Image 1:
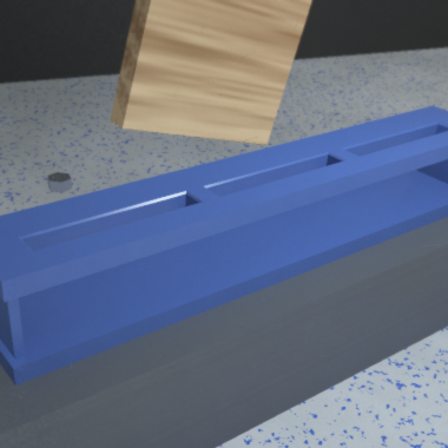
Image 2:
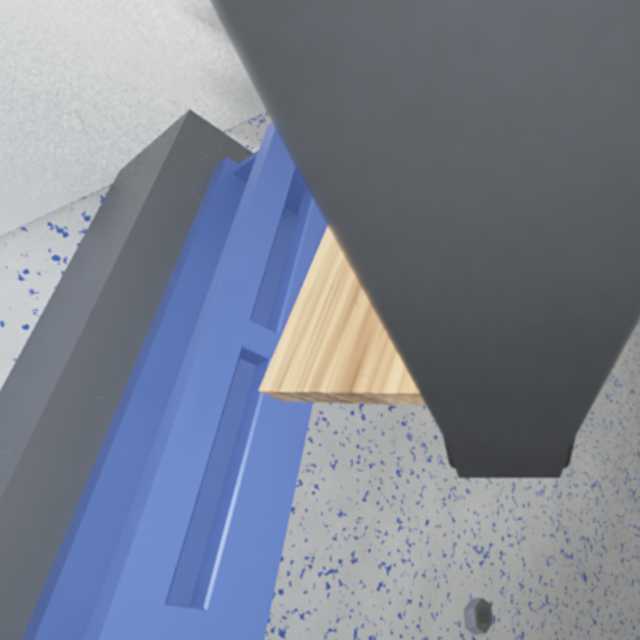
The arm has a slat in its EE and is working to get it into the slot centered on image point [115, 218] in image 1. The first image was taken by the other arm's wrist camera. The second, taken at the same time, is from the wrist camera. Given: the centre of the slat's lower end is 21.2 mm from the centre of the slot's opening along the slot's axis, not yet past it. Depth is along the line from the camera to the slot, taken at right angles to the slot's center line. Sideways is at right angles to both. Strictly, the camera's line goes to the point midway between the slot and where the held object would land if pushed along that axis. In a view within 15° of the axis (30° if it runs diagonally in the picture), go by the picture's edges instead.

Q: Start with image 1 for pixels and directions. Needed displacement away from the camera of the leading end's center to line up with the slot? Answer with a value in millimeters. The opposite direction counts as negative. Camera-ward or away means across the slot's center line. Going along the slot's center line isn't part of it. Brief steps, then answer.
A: Image 1: leading end at [194, 134], slot at [115, 218]
Image 2: leading end at [314, 287], slot at [288, 241]
Let g be the gap along the axis, d the offset away from image 1's camera, and s the offset to the right in image 1
s ≈ 22.3 mm
In image 1 it looks 24.1 mm out along the axis: 0.88 g + 0.47 d - 0.03 s = 24.1
In image 2 it looks 12.5 mm across the axis (down is positive): 1.0 d - 0.02 s = 12.5
Solving: g = 21.2 mm, d = 12.9 mm
=> -12.9
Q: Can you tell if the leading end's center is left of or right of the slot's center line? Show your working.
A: Leading end at [194, 134], slot at [115, 218]
Gap along the axis ≈ 21.2 mm
Pushed straight in, it lands at [190, 200]
Its miss has a component of 74.6 px right
Scale that way ≈ 3.34 px/mm
Offset = 74.6 / 3.34 = 22.3 mm
=> Right
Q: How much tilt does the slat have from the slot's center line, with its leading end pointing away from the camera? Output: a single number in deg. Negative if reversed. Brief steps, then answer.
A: If it were straight, the slat would be seen about 69° from end-on
It's seen about 80° from end-on
Its back end leans 80 - 69 = 11° away from the camera, so its leading end points towards the camera
=> -11
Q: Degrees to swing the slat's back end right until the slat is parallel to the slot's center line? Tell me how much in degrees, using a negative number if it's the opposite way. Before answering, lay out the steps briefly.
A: Leading end at [194, 134]
30 mm back along its center line: [222, 27]
If it were straight, that would be at [199, 26]
The difference has a component of 24.5 px right
At about 3.71 px/mm, that's 24.5 / 3.71 = 6.6 mm
Its back end leans asin(6.6 / 30) = 13° that way, so its leading end points left
=> -13
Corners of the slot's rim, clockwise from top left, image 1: [21, 237], [185, 192], [200, 201], [33, 249]
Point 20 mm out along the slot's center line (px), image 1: [114, 153]
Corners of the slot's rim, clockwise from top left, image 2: [297, 165], [317, 179], [277, 331], [252, 319]
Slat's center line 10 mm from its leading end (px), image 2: [339, 283]
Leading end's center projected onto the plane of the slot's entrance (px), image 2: [261, 316]
